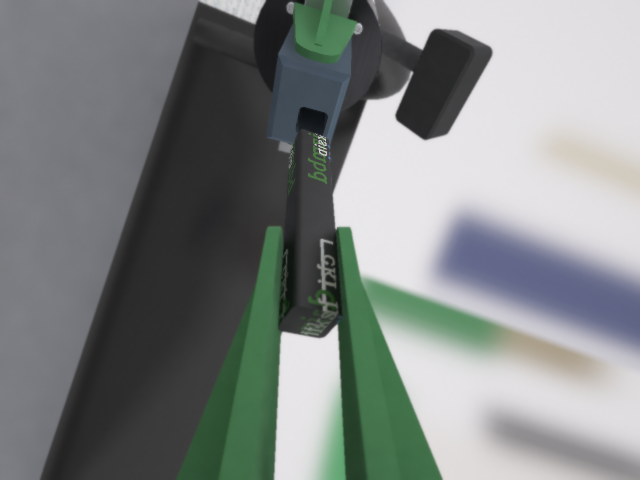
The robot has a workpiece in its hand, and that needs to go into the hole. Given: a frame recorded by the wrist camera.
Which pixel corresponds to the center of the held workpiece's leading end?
[309, 147]
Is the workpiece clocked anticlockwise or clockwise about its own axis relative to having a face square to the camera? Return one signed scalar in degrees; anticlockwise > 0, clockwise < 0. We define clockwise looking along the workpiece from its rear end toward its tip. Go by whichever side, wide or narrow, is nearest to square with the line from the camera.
-22
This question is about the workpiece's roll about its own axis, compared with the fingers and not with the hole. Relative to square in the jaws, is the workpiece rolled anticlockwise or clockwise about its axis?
clockwise
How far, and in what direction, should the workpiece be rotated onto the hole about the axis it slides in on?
10 degrees counterclockwise
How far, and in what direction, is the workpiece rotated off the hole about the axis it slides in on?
10 degrees clockwise
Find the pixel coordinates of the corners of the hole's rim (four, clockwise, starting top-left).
[300, 105], [329, 113], [321, 139], [294, 132]
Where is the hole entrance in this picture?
[311, 123]
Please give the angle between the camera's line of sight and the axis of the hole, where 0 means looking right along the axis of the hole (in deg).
27°
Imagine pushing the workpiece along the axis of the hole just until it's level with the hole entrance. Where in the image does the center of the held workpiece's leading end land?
[315, 113]
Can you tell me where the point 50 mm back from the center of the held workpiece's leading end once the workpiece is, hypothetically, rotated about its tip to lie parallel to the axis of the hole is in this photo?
[289, 255]
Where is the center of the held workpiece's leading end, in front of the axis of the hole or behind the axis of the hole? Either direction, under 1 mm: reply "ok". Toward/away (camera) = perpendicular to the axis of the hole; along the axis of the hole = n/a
in front
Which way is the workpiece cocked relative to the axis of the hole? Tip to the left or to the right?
left
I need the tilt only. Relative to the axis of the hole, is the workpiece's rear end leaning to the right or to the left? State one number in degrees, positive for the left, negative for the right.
-6
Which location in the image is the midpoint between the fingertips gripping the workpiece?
[309, 238]
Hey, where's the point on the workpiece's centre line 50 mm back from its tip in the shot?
[309, 259]
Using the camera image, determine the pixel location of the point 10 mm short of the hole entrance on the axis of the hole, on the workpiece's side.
[309, 135]
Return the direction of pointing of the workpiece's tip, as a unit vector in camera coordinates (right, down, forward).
[-0.02, -0.73, 0.68]
